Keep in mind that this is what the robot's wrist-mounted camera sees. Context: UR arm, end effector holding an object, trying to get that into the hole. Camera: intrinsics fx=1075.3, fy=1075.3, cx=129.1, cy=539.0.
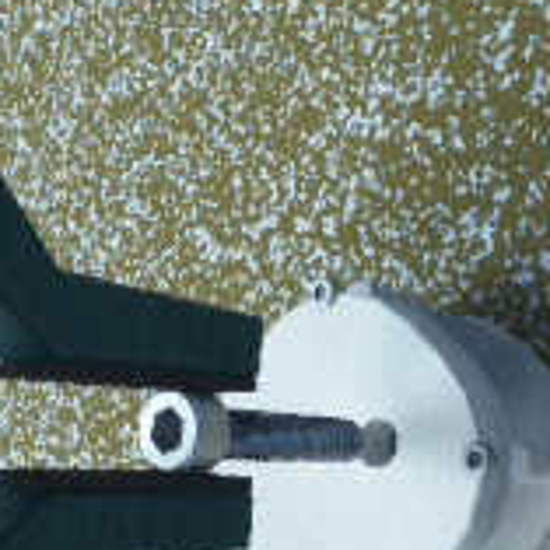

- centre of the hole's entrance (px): [376, 443]
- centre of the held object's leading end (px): [344, 441]
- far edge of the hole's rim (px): [356, 442]
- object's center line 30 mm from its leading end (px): [186, 431]
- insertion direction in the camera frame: [0.76, -0.03, 0.65]
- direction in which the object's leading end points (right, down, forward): [0.71, -0.03, 0.71]
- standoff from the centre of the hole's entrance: 6 mm
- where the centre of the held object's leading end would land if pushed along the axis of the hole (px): [372, 442]
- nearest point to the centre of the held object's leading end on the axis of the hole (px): [349, 441]
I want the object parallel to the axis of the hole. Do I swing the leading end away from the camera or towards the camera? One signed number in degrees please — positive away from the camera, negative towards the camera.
-4.3
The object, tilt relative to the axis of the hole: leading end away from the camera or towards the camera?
away
